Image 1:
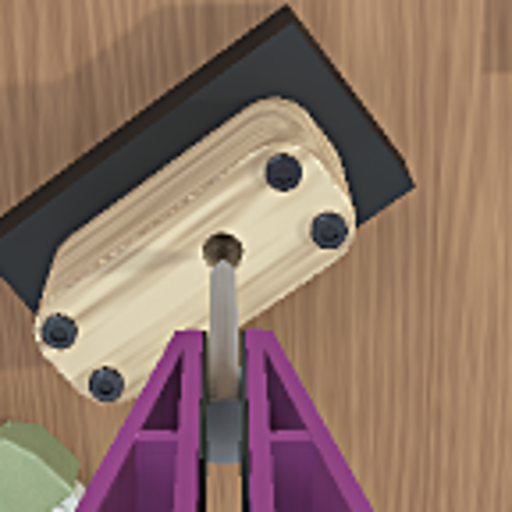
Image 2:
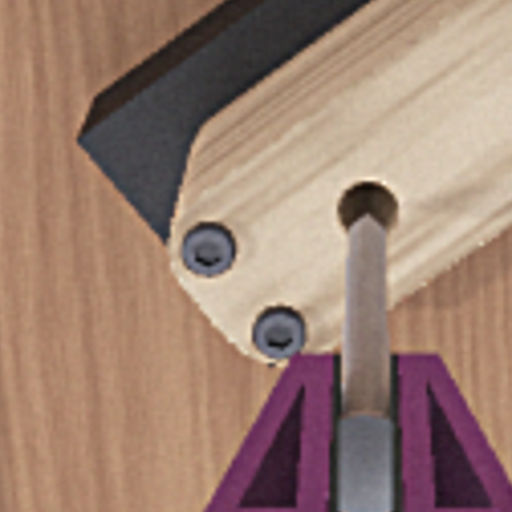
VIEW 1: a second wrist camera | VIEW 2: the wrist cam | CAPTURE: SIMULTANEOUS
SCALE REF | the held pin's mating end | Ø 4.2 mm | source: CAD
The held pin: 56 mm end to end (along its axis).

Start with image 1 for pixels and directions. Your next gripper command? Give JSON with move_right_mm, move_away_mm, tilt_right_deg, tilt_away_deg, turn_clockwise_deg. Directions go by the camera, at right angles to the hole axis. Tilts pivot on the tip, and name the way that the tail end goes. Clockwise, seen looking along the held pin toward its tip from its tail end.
{"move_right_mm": -0.1, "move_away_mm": -0.4, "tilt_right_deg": 0, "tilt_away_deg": 0, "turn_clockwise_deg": 0}
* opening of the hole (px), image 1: [222, 252]
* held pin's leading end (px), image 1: [223, 261]
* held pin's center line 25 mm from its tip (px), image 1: [223, 326]
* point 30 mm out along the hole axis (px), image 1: [222, 330]
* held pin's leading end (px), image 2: [367, 216]
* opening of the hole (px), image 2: [368, 211]
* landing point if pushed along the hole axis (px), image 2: [367, 208]
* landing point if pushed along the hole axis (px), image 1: [223, 255]
